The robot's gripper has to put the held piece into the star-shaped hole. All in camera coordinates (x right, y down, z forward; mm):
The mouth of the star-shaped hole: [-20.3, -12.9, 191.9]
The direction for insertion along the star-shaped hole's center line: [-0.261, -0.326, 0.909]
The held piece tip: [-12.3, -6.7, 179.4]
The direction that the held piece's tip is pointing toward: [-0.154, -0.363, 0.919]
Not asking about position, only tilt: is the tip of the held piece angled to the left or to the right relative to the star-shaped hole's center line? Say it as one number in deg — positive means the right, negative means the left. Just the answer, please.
6
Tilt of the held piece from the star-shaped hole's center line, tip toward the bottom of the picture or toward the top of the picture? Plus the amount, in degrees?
2 degrees up
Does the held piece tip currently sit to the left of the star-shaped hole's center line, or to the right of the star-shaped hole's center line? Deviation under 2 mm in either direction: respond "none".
Right
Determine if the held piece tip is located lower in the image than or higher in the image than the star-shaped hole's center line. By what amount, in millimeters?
1.6 mm lower
